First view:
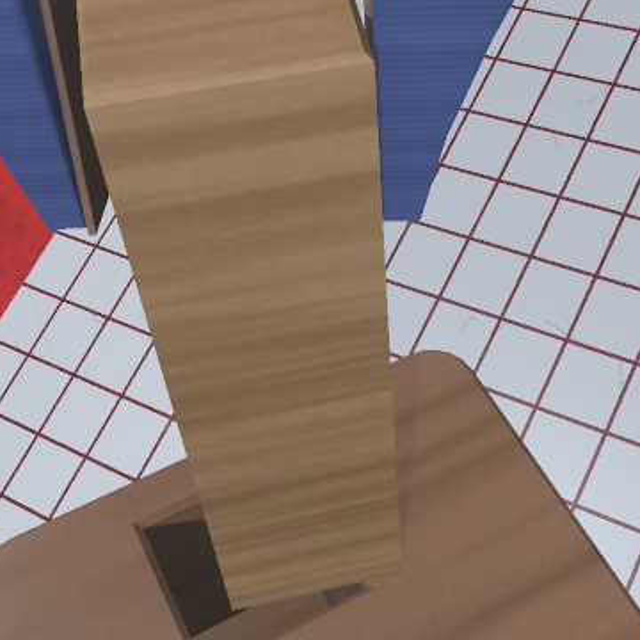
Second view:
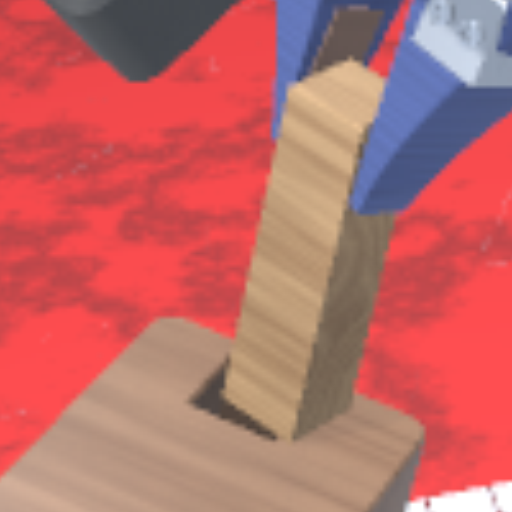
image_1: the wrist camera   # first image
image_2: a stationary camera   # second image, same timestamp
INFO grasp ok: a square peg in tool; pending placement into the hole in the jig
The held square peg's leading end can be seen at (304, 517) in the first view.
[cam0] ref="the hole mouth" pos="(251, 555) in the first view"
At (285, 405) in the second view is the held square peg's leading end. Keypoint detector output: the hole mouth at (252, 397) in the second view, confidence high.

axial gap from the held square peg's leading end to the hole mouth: 0.9 mm
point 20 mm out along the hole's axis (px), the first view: (228, 461)
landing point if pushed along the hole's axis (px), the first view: (305, 521)
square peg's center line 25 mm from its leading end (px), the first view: (283, 394)
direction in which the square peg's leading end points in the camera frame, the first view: [0.01, 0.67, 0.75]
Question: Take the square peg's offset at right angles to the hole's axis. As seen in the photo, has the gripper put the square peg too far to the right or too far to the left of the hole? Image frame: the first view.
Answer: It has put it too far to the right.
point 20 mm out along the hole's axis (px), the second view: (270, 316)
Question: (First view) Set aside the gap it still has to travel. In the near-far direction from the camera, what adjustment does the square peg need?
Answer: Move it nearer the camera.
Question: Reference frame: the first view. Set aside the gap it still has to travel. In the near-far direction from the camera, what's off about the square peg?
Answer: It's too far from the camera.
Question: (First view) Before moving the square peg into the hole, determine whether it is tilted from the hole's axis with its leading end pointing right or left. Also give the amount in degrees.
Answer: 0°
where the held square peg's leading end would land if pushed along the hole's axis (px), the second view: (285, 408)
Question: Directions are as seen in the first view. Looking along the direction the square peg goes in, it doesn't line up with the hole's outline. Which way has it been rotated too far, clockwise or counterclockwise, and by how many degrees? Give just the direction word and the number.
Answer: clockwise 16
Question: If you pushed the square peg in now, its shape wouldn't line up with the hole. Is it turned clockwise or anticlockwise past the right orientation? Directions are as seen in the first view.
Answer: It's turned clockwise past it.
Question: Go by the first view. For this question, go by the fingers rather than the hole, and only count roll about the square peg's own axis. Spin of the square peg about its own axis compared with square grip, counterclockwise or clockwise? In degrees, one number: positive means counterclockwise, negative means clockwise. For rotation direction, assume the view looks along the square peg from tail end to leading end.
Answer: 12
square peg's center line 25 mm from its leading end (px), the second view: (308, 303)
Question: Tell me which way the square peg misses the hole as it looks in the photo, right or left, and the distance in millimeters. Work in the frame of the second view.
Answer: Right, 6.8 millimeters
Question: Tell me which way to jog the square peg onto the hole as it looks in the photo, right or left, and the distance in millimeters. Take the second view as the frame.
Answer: Left, 6.8 millimeters
